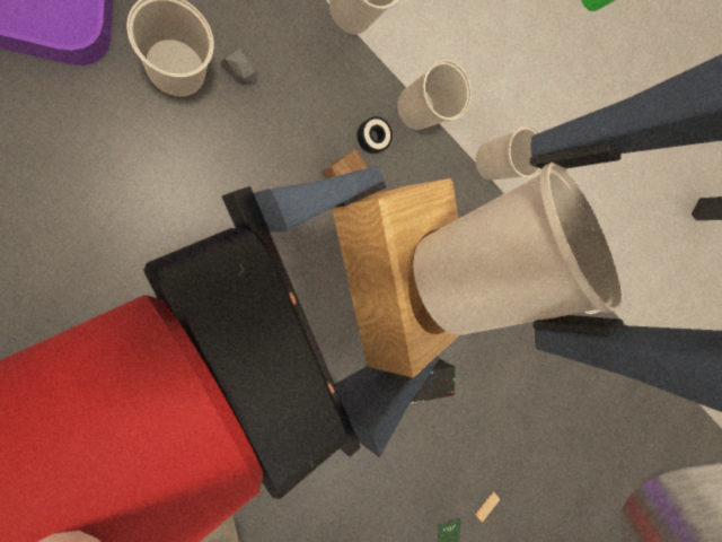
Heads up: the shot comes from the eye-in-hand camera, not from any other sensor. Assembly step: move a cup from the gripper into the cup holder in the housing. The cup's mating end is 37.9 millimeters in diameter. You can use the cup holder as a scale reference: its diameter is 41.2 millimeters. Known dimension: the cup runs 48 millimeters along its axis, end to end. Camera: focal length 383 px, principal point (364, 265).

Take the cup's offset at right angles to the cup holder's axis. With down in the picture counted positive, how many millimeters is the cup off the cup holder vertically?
0.7 mm

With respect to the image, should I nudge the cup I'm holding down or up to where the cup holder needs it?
up

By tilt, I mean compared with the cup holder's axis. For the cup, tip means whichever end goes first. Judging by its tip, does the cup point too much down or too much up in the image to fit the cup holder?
down

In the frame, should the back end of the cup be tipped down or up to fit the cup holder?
down

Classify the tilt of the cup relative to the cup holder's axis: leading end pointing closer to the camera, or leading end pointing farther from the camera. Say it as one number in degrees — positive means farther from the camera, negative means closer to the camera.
3

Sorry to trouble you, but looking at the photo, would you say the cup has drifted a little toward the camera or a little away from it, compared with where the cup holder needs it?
toward

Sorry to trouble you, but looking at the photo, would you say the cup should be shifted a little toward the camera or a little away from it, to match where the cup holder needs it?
away
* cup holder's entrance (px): (439, 281)
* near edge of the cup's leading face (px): (416, 283)
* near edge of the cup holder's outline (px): (408, 280)
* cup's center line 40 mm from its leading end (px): (557, 244)
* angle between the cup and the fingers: 19°
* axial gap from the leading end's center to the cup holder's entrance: 0.73 cm
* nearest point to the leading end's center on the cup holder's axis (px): (455, 282)
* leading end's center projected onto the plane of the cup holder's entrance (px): (430, 283)
